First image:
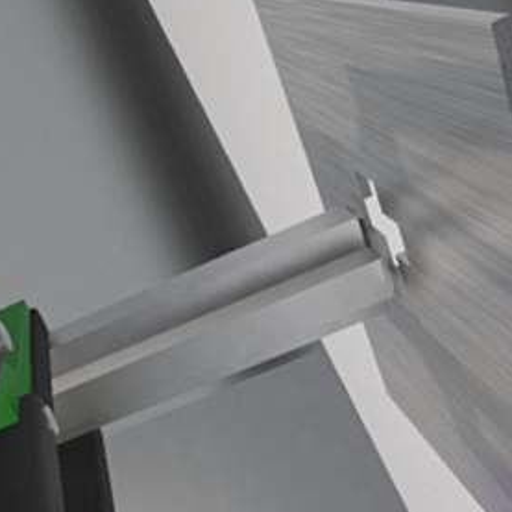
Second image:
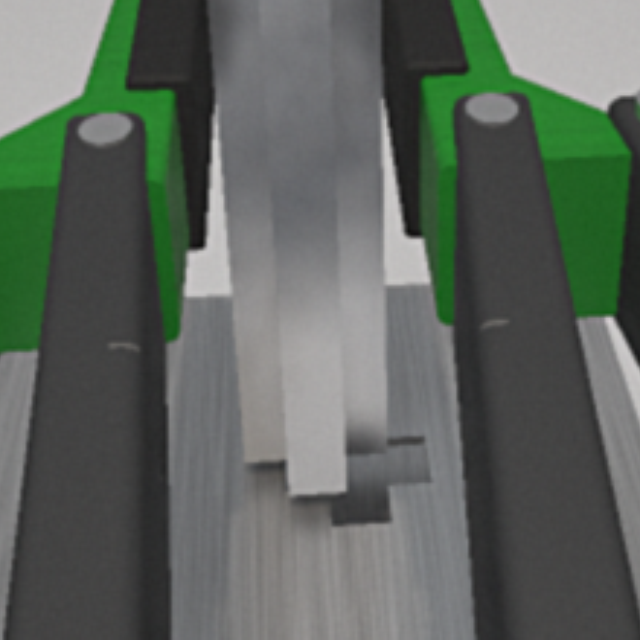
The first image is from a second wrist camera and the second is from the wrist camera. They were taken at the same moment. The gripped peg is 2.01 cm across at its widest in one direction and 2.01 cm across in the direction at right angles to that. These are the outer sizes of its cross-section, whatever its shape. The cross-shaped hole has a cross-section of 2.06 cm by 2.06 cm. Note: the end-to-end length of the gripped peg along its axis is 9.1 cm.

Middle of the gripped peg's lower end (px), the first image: (371, 255)
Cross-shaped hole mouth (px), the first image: (379, 226)
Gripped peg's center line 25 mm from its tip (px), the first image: (241, 309)
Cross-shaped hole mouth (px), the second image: (356, 463)
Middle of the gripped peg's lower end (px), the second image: (315, 442)
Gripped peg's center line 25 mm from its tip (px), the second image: (309, 307)
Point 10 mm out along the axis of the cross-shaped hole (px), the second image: (355, 412)
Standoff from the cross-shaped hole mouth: 2.2 mm
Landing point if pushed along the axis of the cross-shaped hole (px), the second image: (316, 453)
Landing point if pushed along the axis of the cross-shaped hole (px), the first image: (382, 250)
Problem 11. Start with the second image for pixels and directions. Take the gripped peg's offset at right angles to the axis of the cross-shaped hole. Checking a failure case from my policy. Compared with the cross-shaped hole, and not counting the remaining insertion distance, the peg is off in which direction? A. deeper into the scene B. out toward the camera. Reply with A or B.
A
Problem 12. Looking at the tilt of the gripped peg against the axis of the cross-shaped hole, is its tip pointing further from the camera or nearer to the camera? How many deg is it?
Nearer, 1 degree
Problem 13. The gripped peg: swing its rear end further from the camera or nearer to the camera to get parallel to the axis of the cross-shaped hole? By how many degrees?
Nearer, 1 degree
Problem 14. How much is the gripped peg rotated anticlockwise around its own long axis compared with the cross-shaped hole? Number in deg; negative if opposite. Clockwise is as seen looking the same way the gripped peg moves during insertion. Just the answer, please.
0
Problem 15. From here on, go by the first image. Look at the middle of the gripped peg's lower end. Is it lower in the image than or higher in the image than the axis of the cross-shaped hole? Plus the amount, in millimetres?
Lower, 4.2 mm
